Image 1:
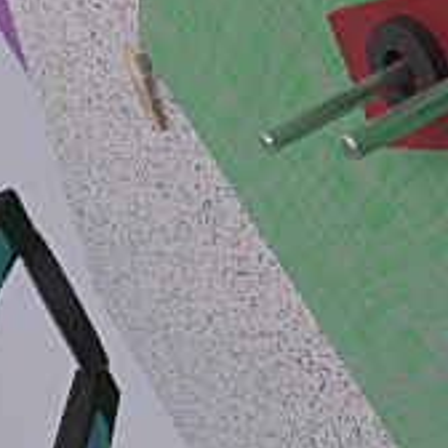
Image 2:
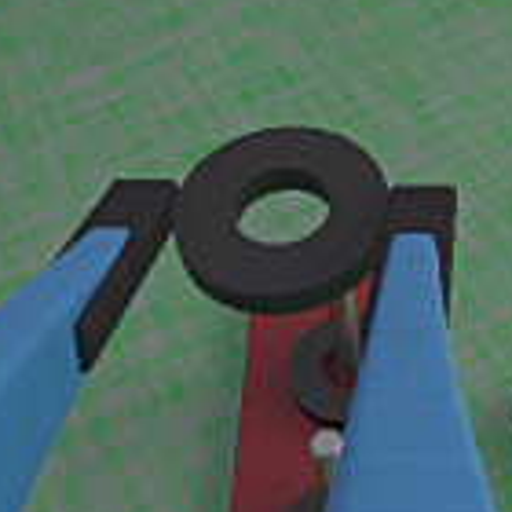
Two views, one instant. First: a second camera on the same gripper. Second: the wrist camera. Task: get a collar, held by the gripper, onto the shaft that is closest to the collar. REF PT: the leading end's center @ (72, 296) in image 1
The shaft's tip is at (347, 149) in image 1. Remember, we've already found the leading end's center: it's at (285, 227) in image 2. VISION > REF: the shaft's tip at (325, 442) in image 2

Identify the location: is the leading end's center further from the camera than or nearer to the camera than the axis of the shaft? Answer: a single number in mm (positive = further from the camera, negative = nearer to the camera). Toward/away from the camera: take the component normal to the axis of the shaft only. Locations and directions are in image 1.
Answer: -0.6

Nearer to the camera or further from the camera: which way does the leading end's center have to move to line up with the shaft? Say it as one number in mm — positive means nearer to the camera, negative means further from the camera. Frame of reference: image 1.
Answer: -0.6
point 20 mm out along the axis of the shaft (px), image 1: (277, 187)
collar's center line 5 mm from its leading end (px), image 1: (52, 308)
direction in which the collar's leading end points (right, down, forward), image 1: [0.85, -0.47, 0.23]
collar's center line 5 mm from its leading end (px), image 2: (281, 207)
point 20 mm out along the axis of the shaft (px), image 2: (315, 394)
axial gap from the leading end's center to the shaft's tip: 73.5 mm
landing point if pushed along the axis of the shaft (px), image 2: (328, 444)
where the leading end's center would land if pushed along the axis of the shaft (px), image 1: (347, 146)
